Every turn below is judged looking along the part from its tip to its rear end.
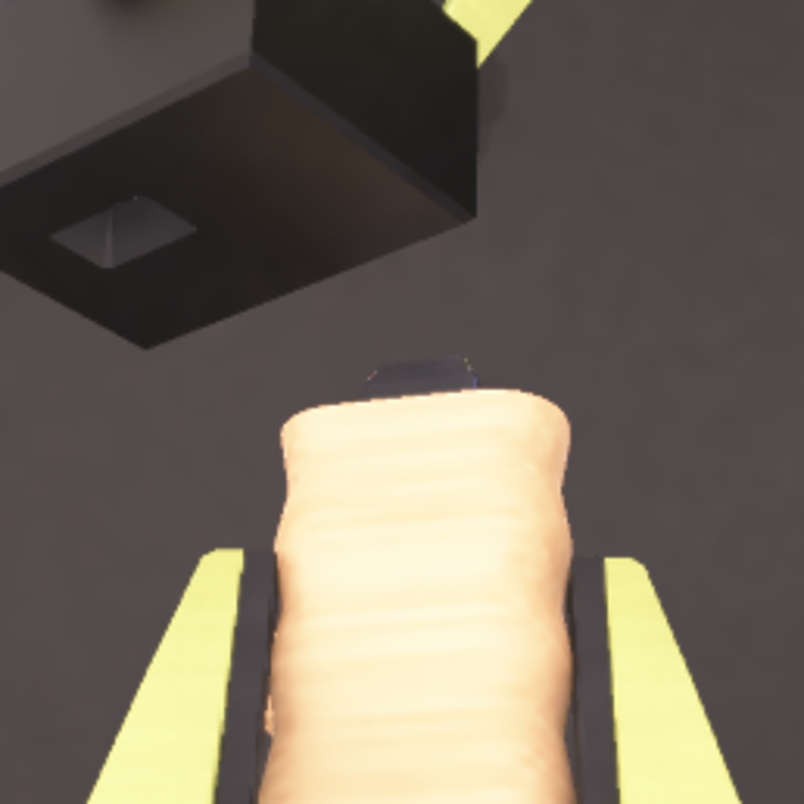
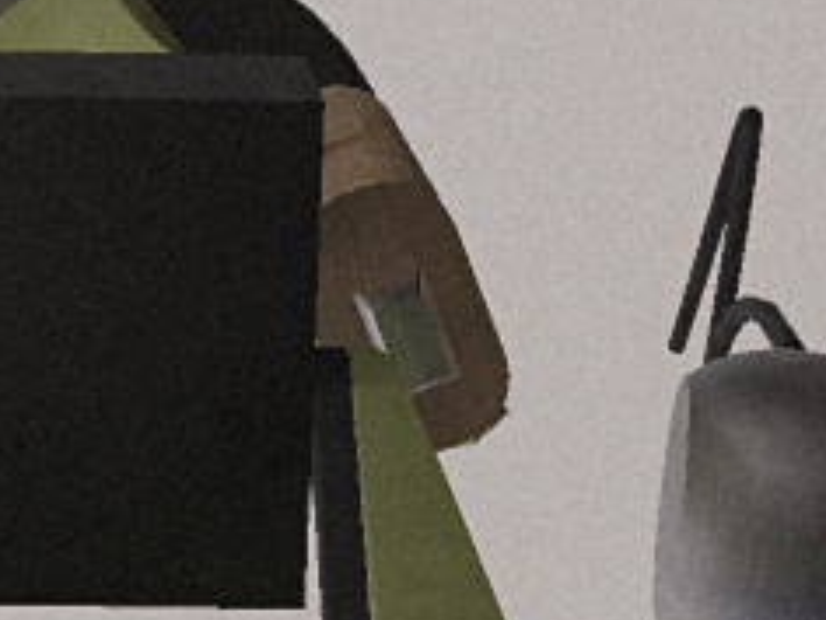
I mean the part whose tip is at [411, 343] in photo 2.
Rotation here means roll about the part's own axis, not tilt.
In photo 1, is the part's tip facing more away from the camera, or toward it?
Away
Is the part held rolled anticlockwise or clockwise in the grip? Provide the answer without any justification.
Clockwise
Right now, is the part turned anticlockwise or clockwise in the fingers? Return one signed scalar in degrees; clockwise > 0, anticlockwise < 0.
15
